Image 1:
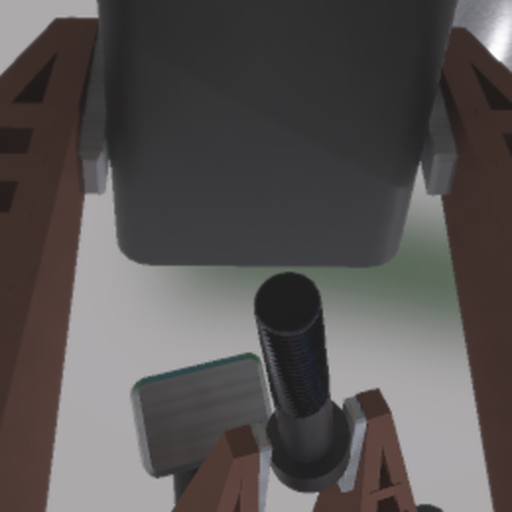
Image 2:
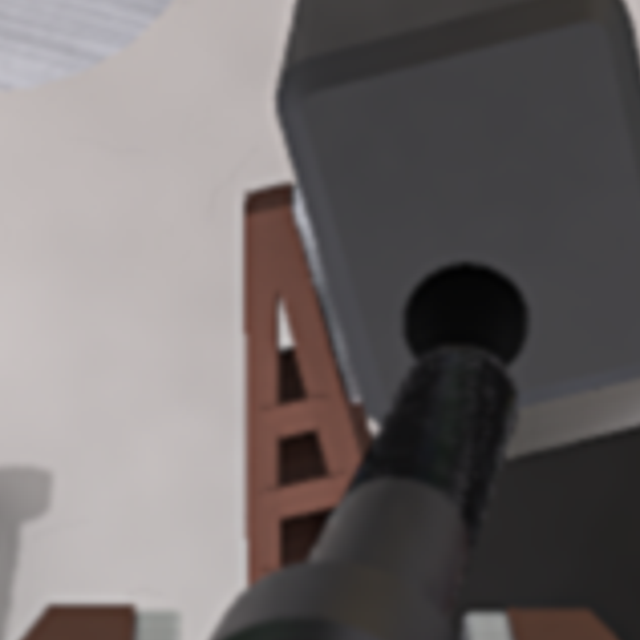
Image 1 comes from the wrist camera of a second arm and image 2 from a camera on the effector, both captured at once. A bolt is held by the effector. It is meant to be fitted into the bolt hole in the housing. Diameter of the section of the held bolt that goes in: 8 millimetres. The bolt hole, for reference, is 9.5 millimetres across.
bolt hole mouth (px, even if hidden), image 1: (297, 205)
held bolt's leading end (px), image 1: (287, 301)
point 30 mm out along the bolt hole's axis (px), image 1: (279, 361)
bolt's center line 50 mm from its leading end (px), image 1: (309, 450)
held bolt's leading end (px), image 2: (460, 401)
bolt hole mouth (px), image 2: (465, 323)
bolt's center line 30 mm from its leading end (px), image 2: (384, 575)
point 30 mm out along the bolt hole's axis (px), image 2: (479, 488)
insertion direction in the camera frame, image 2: [-0.01, -0.46, 0.89]
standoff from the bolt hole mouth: 20.9 mm
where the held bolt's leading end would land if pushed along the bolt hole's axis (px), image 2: (453, 296)
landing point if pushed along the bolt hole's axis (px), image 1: (300, 186)
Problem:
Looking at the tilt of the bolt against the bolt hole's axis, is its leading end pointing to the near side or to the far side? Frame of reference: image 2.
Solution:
far side
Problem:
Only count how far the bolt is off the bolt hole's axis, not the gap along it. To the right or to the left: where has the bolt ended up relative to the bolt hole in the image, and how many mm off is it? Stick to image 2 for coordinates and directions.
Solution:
To the left, 0.8 mm
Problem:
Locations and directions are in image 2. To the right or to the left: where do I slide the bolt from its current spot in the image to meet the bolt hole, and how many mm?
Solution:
To the right, 0.8 mm
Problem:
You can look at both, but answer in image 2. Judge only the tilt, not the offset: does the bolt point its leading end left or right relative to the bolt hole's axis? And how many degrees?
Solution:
right, 8.6 degrees
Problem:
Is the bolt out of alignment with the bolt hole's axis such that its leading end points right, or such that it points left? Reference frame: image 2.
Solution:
right
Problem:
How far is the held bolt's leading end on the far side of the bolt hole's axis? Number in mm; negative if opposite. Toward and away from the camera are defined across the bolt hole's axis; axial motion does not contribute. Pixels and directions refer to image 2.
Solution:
-2.2
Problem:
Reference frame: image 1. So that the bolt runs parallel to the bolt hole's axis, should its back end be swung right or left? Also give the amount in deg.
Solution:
left, 6.9 degrees
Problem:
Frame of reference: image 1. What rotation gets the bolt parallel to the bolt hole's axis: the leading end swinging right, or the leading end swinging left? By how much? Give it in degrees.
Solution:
right, 6.9 degrees
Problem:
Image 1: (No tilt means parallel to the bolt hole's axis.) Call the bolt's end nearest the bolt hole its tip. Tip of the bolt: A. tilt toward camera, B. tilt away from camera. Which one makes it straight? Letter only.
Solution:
B
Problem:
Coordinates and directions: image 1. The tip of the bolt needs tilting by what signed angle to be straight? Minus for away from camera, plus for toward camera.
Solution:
-7.0°
